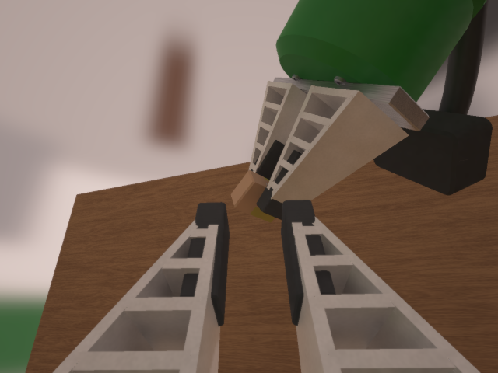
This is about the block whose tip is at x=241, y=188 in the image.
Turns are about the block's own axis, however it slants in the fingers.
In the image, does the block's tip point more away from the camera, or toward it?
toward
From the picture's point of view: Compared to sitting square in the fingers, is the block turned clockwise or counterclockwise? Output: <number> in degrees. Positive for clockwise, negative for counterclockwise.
12.4
